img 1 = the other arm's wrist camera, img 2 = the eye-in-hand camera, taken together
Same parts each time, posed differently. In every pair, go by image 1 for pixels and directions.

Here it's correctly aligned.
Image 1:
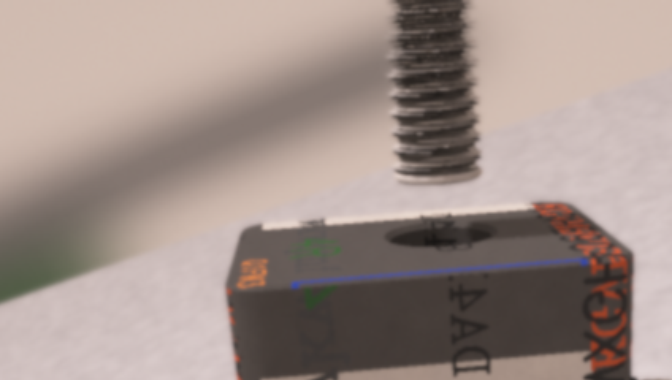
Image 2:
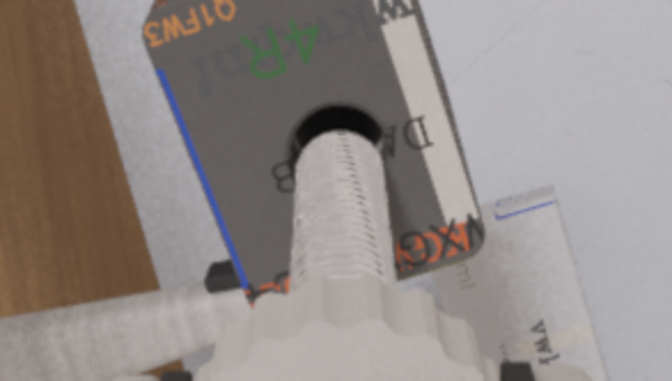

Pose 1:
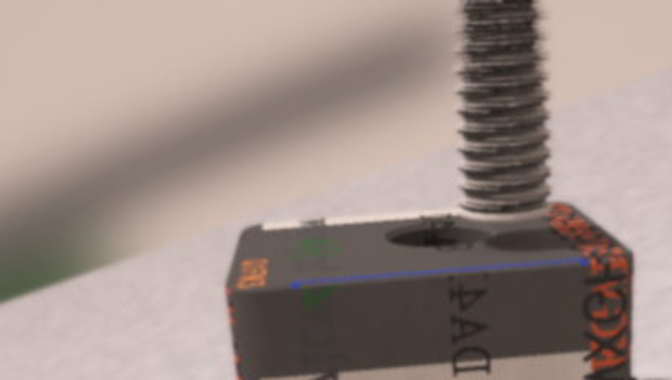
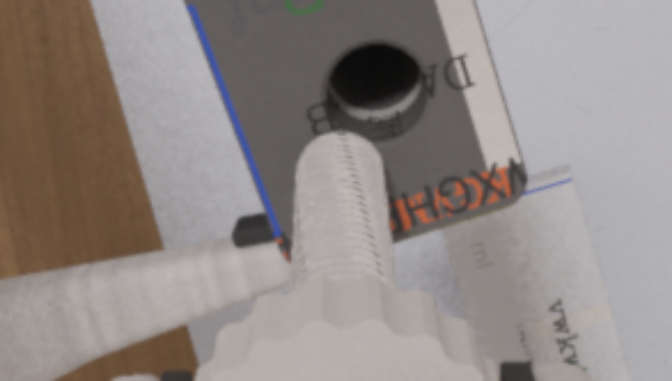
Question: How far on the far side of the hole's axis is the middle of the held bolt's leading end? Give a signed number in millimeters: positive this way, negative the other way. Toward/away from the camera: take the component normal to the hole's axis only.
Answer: -5.5
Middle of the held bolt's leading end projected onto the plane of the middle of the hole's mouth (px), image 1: (505, 242)

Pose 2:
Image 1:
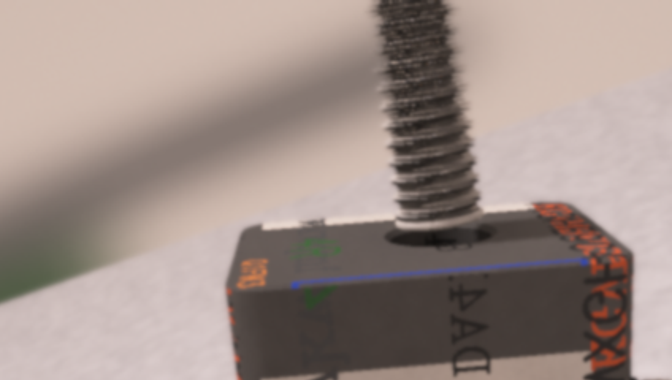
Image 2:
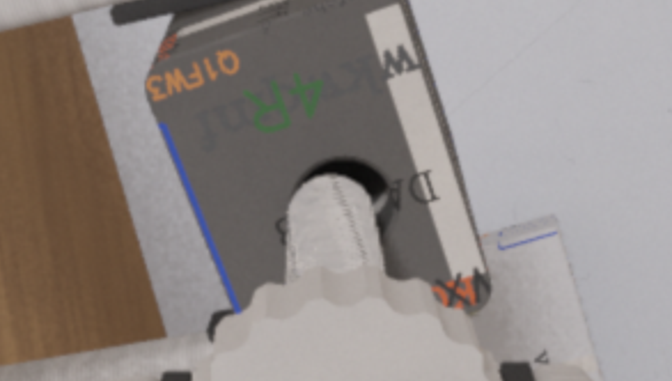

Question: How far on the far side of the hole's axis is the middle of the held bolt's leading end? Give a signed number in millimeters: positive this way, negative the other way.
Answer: -1.6
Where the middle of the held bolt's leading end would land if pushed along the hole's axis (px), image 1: (440, 236)

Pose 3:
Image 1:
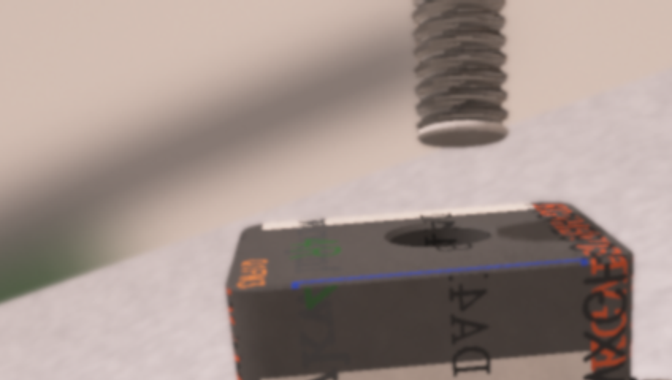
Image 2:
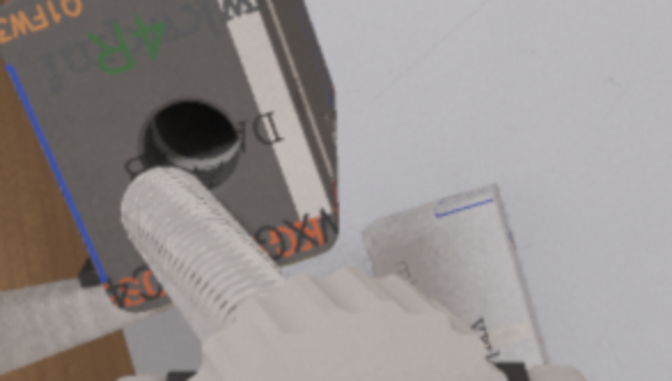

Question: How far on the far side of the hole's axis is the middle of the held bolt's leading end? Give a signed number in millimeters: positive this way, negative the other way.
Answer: -3.0
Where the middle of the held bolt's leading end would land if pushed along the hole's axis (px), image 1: (466, 238)

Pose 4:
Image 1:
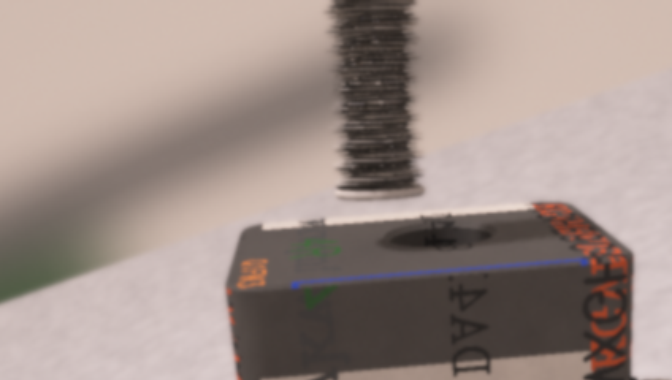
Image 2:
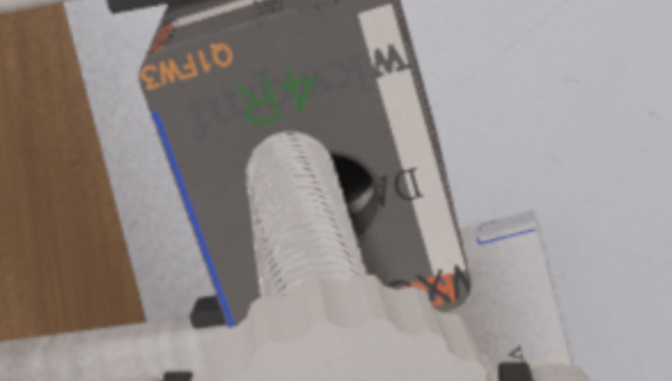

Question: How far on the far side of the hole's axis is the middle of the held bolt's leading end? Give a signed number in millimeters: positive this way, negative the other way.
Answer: -3.3
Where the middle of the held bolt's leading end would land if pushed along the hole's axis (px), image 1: (383, 243)
